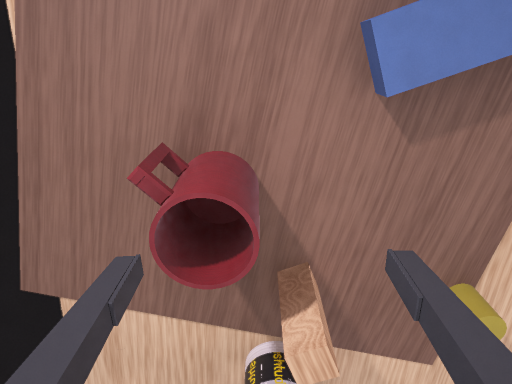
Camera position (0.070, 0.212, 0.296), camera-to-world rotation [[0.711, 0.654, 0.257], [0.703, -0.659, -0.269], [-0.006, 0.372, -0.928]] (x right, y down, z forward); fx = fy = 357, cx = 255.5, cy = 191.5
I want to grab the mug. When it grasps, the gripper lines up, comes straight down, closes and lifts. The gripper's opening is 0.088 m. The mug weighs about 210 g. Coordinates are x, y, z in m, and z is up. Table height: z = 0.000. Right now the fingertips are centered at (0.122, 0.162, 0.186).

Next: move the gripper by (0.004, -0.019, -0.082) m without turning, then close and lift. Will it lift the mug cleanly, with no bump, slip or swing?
No.

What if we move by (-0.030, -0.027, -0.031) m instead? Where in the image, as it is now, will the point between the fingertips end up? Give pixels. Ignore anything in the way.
(171, 218)

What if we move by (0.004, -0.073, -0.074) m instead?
(181, 270)
